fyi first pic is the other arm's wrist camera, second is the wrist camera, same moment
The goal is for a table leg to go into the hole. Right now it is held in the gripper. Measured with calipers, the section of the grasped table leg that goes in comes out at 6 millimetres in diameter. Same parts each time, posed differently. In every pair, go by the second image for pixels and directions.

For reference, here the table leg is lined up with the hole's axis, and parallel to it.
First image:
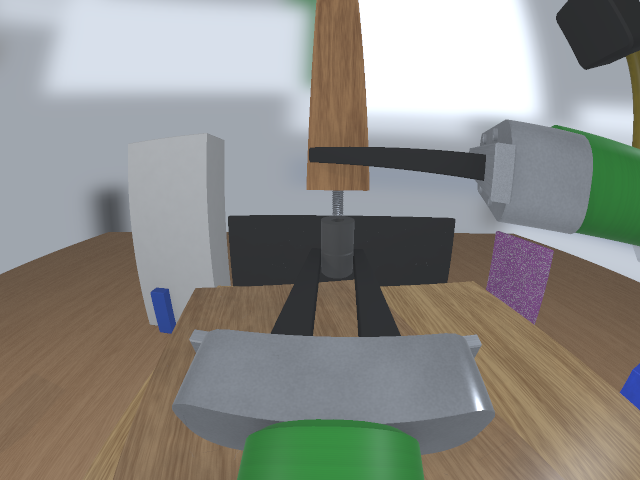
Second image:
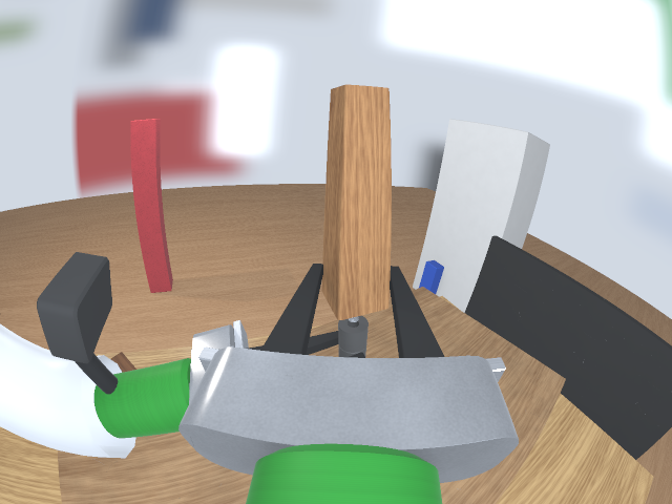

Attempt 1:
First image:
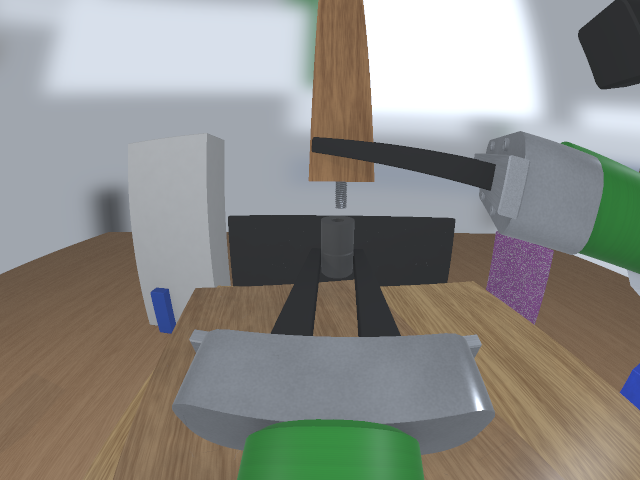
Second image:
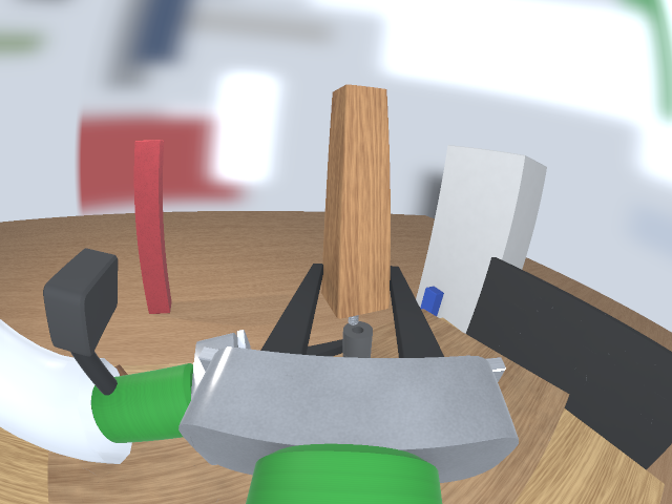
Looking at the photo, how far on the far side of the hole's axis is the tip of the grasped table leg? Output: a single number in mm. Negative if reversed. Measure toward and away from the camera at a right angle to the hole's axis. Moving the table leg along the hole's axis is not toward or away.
-3.1
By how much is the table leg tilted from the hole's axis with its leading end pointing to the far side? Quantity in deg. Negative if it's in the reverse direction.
0
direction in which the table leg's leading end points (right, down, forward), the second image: [-0.01, 0.94, 0.34]

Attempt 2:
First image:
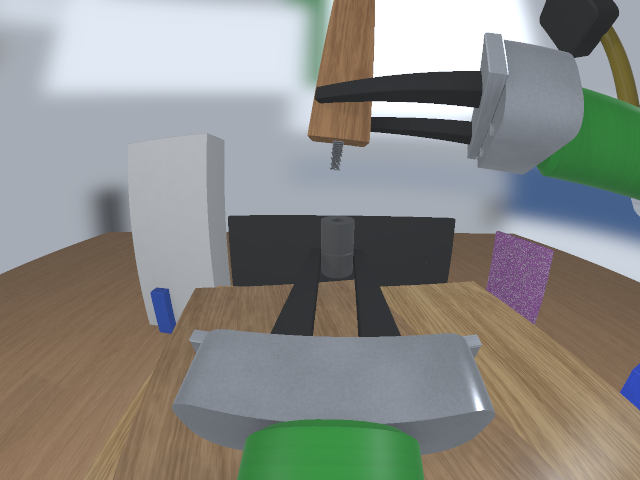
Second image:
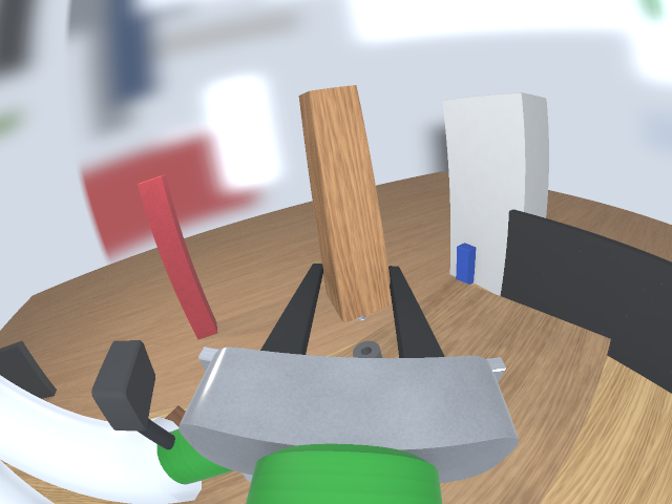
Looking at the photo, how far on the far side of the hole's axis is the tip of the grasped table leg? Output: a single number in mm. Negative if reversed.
2.4
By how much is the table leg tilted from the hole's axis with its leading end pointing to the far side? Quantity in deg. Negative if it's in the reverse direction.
5
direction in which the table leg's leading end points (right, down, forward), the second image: [0.14, 0.86, 0.48]

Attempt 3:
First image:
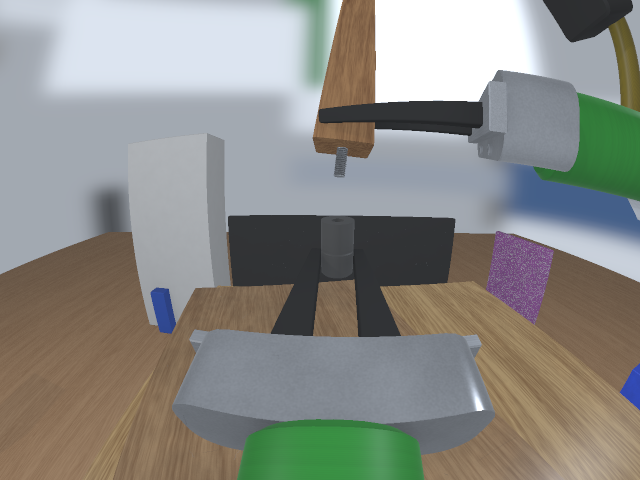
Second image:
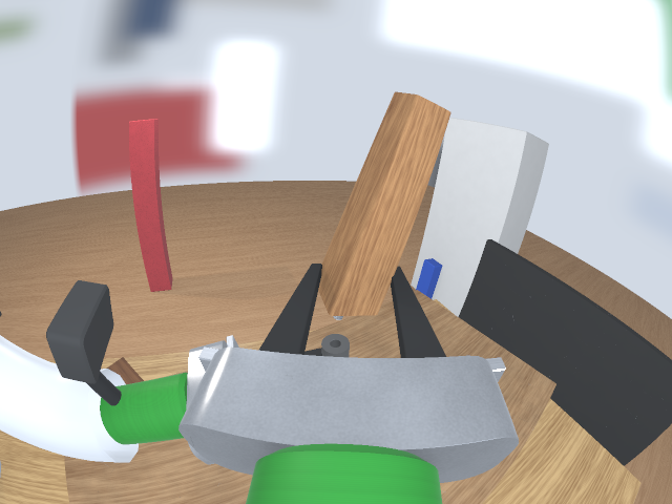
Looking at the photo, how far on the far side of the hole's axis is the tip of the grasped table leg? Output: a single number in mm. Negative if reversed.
-0.1
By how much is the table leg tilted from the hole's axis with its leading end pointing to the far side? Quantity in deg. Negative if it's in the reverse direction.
1
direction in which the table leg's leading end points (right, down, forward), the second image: [-0.31, 0.85, 0.43]

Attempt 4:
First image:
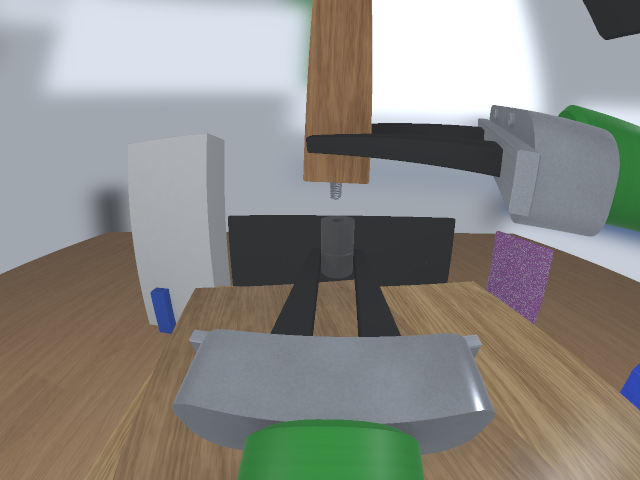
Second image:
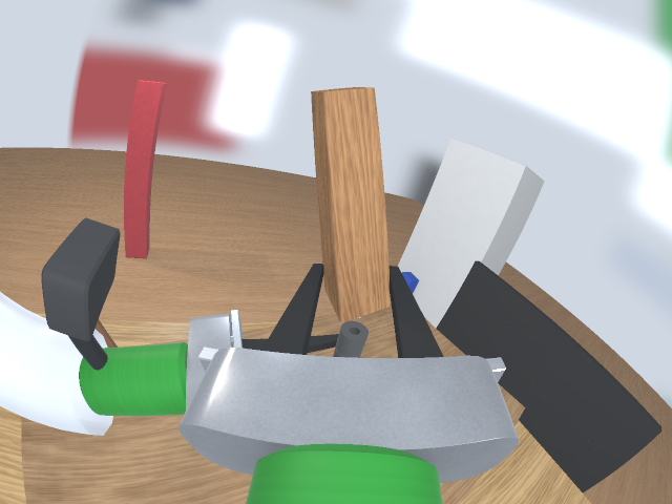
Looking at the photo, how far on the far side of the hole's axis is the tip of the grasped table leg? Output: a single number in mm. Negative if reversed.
0.8
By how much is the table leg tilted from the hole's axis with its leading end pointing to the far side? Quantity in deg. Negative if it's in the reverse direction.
12
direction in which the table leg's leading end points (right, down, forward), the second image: [0.08, 0.82, 0.56]
